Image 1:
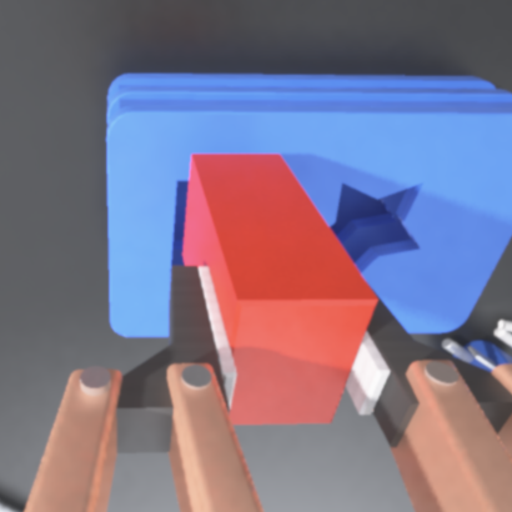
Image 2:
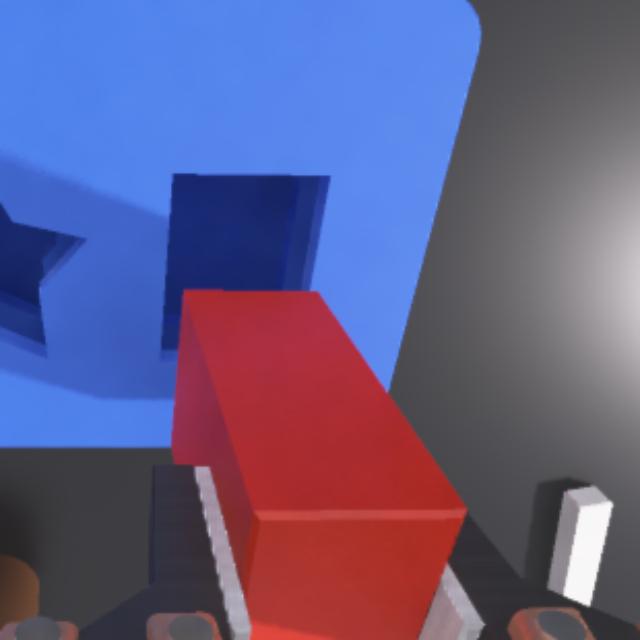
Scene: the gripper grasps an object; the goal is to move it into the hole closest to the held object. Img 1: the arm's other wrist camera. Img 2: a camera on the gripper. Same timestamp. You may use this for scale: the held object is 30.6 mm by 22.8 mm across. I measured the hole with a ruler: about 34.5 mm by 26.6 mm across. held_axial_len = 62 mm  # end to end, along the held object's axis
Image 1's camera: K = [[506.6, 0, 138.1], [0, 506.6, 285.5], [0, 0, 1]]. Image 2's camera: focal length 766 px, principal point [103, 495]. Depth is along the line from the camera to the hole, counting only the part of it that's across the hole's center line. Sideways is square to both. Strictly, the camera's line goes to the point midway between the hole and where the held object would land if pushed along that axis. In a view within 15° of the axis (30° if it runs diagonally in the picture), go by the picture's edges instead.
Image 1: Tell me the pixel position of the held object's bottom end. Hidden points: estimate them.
[228, 206]

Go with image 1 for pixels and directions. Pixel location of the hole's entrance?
[216, 232]

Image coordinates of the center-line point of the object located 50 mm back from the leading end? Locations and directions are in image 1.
[273, 326]

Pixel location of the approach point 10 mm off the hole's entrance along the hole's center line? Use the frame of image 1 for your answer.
[222, 250]

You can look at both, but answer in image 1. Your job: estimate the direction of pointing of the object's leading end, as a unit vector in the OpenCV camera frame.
[-0.04, -0.59, 0.80]

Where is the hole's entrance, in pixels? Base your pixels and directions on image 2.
[239, 275]

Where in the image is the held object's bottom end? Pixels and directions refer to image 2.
[238, 370]

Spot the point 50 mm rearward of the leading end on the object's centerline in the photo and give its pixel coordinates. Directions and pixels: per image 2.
[308, 551]

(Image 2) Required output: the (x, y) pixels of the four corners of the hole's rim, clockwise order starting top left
[172, 173], [331, 175], [296, 363], [159, 362]

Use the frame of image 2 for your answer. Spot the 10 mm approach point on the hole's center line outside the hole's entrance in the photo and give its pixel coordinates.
[249, 296]

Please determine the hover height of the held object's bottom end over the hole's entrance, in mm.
10 mm

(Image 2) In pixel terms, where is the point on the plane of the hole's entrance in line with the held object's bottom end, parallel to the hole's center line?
[230, 348]

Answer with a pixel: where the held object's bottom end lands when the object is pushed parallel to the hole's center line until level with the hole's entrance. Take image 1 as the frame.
[222, 190]

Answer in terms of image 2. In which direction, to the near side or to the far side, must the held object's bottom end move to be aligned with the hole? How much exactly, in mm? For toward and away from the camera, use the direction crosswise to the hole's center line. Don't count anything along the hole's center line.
Near side, 12 mm

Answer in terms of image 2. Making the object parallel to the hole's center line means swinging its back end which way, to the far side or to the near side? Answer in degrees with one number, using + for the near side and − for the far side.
1

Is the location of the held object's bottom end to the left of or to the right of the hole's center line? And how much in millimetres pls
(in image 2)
Left, 7 mm

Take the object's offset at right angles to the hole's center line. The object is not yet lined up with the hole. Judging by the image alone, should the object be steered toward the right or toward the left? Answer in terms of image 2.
Toward the right

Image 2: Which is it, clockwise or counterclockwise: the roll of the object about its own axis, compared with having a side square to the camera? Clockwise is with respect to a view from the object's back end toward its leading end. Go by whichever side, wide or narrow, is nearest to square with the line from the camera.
Clockwise

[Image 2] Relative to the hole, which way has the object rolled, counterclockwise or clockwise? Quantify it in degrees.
0 deg

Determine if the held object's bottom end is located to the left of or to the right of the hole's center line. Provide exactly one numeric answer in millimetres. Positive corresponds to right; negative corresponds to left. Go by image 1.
6

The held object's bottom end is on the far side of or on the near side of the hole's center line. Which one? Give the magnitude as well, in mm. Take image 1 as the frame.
Near side, 13 mm
